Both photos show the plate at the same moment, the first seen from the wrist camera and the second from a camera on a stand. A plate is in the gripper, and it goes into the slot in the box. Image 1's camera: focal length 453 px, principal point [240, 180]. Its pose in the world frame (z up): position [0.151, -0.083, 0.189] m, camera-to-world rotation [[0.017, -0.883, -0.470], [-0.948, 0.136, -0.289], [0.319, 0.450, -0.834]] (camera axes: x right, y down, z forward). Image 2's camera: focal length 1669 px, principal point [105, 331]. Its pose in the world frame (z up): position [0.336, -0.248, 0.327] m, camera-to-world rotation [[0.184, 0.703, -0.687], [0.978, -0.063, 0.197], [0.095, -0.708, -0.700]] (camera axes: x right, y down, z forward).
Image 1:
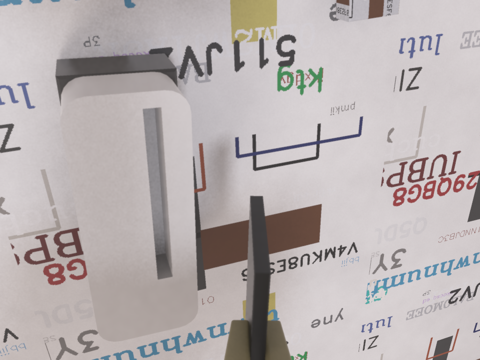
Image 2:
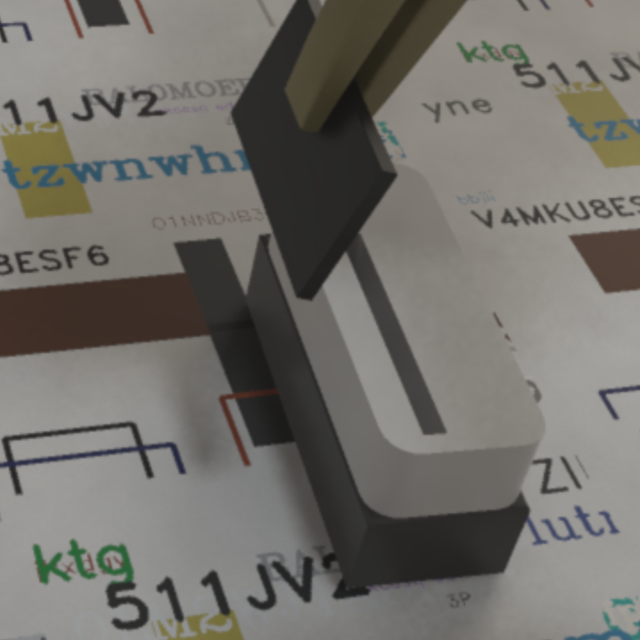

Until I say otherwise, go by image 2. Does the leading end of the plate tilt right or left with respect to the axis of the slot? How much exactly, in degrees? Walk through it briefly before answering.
Leading end at [268, 202]
20 mm back along its center line: [307, 139]
If it were straight, that would be at [282, 136]
The difference has a component of 24.9 px right
At about 4.3 px/mm, that's 24.9 / 4.3 = 5.8 mm
Its tail end leans asin(5.8 / 20) = 17° that way, so its leading end points left
Answer: left, 17°
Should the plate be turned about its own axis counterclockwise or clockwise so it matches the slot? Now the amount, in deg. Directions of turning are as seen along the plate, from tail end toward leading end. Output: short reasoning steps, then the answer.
Across its leading end, its midline runs from [260, 200] to [275, 204]
Matched to the slot, that would run from [260, 200] to [275, 203]
So it's rolled about 1° clockwise
Answer: counterclockwise, 1°
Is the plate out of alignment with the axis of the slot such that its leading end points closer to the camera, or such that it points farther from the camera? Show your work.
If it were straight, the plate would be seen about 51° from end-on
It's seen about 59° from end-on
Its tail end leans 59 - 51 = 8° farther from the camera, so its leading end points closer to the camera
Answer: closer
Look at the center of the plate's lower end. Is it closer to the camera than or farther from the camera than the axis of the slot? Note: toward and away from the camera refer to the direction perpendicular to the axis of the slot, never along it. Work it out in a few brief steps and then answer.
Image 2: leading end at [268, 202], slot at [390, 328]
Image 1: leading end at [252, 278], slot at [159, 201]
Let g be the gap along the axis, d the offset away from image 2's camera, and s the offset to the right in image 2
s ≈ -35.9 mm
In image 2 it looks 20.9 mm out along the axis: 0.74 g + 0.67 d + 0.04 s = 20.9
In image 1 it looks 22.2 mm across the axis (right is positive): -0.62 d - 0.79 s = 22.2
Solving: g = 21.2 mm, d = 9.9 mm
Answer: farther
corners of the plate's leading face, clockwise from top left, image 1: [250, 195], [262, 195], [254, 346], [244, 346]
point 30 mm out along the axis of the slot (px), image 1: [176, 251]
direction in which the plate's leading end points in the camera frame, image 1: [-0.01, -0.46, 0.89]
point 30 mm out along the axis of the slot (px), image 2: [418, 236]
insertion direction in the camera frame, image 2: [-0.09, 0.71, 0.70]
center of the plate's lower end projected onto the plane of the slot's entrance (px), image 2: [254, 266]
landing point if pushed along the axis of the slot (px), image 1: [234, 244]
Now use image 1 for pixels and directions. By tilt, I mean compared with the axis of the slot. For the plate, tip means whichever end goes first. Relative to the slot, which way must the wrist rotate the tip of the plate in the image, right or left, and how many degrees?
Left, 17 degrees
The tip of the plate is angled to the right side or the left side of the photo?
It is angled to the right side.
